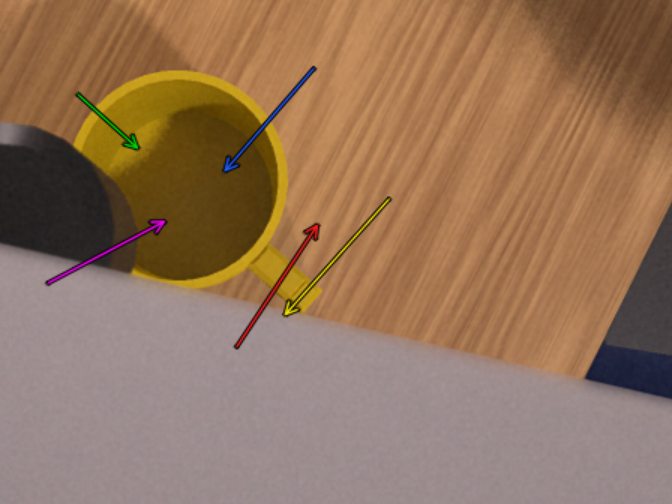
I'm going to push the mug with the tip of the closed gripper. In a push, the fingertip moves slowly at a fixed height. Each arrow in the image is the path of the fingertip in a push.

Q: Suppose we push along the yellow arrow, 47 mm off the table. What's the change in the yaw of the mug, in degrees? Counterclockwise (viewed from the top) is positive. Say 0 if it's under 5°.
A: -18
